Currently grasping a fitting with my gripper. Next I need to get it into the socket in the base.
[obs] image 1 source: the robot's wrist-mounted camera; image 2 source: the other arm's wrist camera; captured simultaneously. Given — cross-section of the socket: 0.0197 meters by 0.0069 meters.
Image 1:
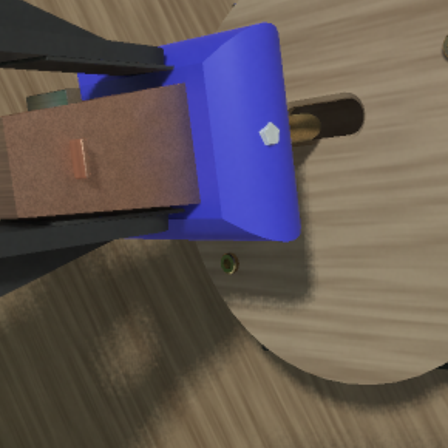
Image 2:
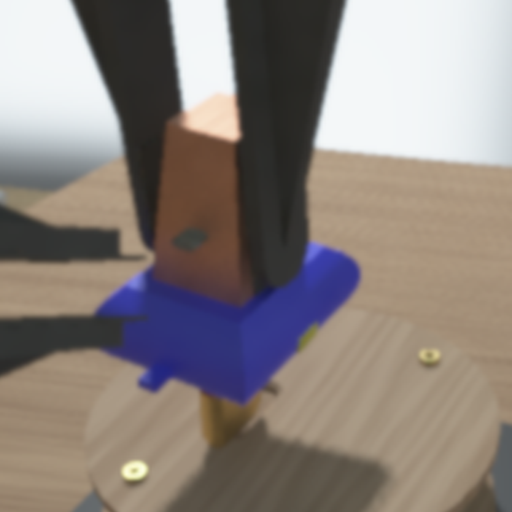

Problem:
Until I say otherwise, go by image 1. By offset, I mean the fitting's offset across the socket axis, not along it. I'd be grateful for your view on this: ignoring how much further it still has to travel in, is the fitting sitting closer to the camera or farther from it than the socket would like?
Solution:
farther

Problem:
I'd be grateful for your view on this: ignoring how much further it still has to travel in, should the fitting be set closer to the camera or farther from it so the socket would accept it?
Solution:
closer

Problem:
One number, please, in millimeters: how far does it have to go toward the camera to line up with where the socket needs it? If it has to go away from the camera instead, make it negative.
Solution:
+6.4 mm

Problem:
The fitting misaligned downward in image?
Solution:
Yes

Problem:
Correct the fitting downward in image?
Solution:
No

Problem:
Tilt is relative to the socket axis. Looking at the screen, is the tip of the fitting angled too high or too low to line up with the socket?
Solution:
Too high

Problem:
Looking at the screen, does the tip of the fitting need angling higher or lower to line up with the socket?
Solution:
Lower

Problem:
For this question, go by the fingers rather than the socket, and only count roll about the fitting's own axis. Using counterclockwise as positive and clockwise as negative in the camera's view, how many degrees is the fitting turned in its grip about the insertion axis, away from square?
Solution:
+3.5°
